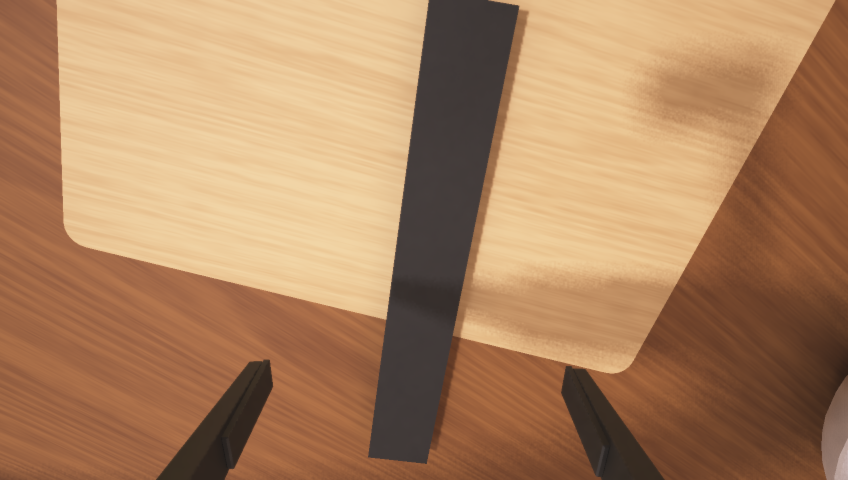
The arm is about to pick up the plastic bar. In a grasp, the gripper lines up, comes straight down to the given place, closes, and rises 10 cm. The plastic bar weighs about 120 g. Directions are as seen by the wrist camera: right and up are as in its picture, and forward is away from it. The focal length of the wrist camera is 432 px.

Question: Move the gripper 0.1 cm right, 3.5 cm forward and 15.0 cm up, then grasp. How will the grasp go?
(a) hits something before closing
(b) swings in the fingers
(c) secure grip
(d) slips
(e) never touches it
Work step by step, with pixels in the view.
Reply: Open fingertips: (301, 4) and (538, 11)
Their height above the table: 0.7 cm
Way in: clear.
The fingers overlap it by 0.6 cm from their tips.
Width at the pads: 3.8 cm
Once gripped, the pads press on it head-on.
Weight: about 120 g
Center of mass: (427, 273), 13.1 cm horizontally from the middle of where it's gripped
The pads can hold that.
Answer: c

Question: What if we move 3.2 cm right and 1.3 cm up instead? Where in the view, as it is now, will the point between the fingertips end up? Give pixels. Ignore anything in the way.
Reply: (508, 340)

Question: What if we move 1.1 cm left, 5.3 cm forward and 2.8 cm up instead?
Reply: (395, 282)

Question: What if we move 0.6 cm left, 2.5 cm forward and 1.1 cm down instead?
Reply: (405, 383)
